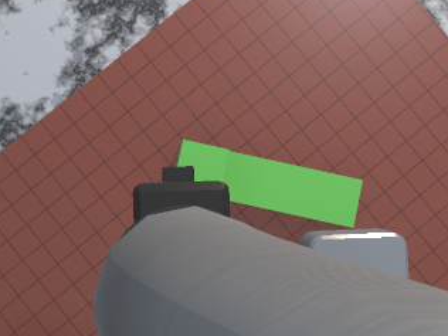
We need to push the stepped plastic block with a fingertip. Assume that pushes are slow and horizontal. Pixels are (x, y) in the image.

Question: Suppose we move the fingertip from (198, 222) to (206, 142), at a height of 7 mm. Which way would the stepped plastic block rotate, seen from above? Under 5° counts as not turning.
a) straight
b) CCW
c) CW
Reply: c
